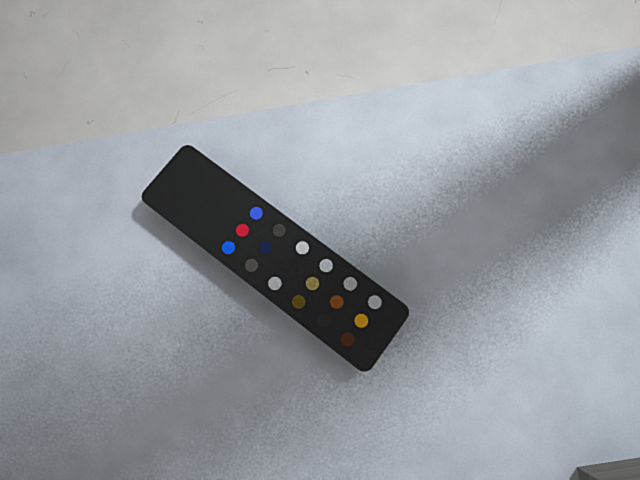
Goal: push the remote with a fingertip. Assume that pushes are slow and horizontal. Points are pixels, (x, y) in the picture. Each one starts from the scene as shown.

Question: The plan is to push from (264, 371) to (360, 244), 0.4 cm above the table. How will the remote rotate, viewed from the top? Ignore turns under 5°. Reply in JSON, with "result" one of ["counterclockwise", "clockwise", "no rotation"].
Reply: {"result": "counterclockwise"}

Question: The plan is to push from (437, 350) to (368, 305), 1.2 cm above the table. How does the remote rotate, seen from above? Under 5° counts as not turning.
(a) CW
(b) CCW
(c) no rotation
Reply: c

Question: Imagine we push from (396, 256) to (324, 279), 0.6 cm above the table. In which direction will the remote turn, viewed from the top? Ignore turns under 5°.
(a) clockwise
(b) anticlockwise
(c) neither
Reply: a

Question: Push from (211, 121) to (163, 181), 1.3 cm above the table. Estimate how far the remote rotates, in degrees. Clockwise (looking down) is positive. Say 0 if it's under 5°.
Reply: -20

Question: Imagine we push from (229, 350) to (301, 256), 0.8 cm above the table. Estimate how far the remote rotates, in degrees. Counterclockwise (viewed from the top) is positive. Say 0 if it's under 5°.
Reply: 28

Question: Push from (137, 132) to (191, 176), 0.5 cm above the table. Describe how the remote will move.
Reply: It slides along with almost no turn.

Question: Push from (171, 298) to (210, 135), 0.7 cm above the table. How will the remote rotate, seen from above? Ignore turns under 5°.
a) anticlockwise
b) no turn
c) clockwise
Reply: c

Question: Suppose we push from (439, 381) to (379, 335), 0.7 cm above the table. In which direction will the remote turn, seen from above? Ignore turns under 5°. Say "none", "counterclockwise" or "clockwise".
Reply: none

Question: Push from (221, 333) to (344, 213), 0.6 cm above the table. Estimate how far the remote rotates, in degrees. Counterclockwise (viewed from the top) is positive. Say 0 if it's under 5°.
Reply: 47

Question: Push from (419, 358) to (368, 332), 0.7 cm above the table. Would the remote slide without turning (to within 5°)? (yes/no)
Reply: yes
